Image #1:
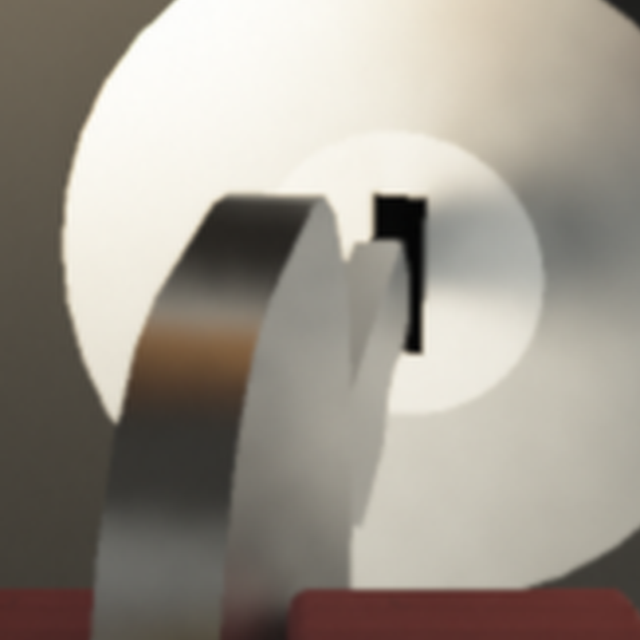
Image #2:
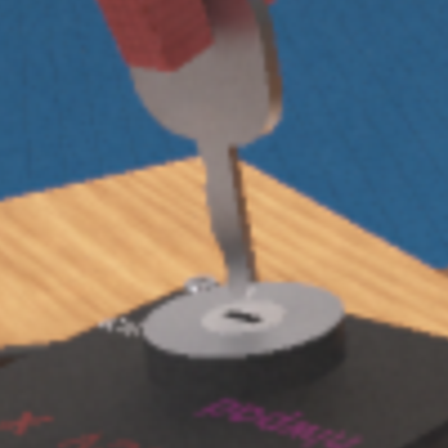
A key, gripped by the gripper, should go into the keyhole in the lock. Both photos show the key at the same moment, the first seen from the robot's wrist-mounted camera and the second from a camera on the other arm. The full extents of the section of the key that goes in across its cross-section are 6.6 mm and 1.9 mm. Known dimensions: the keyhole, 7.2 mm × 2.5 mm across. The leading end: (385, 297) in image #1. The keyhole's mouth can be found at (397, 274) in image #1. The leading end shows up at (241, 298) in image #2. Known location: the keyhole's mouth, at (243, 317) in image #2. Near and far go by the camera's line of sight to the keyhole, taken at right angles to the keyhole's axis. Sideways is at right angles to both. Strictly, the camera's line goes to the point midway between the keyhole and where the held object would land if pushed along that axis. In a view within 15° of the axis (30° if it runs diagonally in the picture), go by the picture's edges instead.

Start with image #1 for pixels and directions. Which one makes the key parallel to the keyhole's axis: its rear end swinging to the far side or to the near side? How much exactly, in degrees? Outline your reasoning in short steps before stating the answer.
If it were straight, the key would be seen about 21° from end-on
It's seen about 18° from end-on
Its rear end leans 21 - 18 = 3° to the near side, so its leading end points to the far side
Answer: Far side, 3 deg
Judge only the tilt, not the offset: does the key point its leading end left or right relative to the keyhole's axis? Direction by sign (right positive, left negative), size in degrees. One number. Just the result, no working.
-4
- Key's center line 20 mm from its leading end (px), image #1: (328, 470)
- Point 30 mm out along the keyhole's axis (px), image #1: (231, 549)
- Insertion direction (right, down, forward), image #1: [0.24, -0.21, 0.95]
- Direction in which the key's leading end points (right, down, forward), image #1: [0.16, -0.21, 0.97]
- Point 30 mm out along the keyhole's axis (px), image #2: (223, 125)
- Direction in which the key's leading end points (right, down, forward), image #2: [0.10, 0.93, 0.36]
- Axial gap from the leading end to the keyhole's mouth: 3.1 mm
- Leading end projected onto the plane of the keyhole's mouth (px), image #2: (243, 317)
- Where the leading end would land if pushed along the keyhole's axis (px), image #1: (398, 275)
